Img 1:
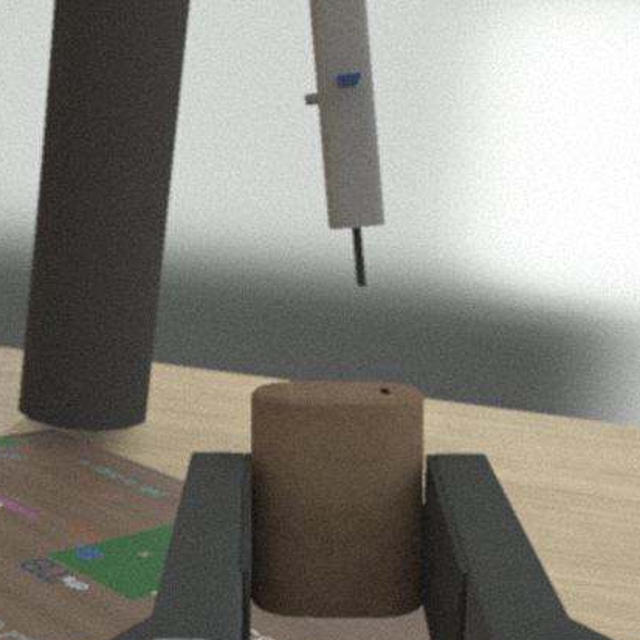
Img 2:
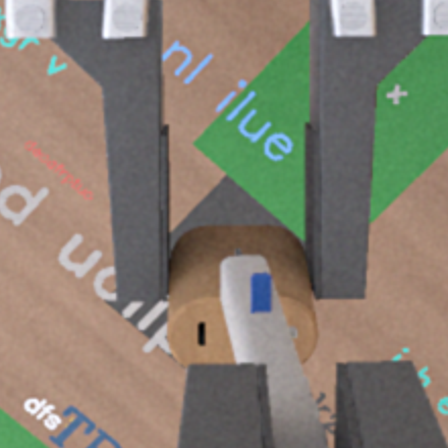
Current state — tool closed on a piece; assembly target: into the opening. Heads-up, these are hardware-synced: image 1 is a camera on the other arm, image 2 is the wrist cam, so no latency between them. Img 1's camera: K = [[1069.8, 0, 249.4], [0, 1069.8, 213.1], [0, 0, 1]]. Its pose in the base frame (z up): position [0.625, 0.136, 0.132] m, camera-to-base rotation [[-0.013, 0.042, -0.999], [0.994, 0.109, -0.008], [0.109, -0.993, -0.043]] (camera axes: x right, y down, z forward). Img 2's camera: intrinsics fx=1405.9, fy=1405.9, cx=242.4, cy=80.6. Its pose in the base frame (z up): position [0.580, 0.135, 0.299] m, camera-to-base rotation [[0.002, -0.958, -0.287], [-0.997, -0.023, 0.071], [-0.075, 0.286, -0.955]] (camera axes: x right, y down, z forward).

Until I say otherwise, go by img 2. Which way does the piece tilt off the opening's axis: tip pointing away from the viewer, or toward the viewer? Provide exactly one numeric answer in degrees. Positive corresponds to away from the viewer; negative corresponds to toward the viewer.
0

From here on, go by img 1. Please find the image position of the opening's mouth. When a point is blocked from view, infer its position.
[384, 391]

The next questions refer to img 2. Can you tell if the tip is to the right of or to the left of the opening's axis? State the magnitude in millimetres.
Right, 5.7 mm

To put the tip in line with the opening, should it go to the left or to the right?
Left

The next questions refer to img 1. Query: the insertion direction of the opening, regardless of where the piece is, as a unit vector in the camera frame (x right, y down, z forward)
[0.00, 1.00, 0.04]

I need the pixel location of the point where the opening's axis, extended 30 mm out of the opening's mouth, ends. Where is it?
[386, 170]

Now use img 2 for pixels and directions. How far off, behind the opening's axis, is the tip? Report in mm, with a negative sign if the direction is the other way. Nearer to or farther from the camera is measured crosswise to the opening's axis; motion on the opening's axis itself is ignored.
-19.5

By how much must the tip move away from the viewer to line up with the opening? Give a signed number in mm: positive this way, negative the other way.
+19.5

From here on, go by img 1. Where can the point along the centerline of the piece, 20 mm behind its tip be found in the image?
[346, 114]

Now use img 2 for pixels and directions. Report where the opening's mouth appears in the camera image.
[201, 334]

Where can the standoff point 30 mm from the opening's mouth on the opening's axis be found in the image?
[202, 438]

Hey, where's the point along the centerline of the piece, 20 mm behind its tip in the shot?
[256, 326]

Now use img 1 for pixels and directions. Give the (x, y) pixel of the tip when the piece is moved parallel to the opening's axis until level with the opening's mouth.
[360, 424]

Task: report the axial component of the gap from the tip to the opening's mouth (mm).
16.5 mm

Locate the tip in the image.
[361, 285]

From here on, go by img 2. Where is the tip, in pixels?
[237, 260]

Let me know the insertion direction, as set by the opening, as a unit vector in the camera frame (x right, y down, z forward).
[-0.03, -0.29, 0.96]

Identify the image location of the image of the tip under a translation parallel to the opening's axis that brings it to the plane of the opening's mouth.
[234, 215]

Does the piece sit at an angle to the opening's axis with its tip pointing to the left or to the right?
Left

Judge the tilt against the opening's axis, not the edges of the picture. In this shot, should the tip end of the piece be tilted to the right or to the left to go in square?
It should be tilted to the right.
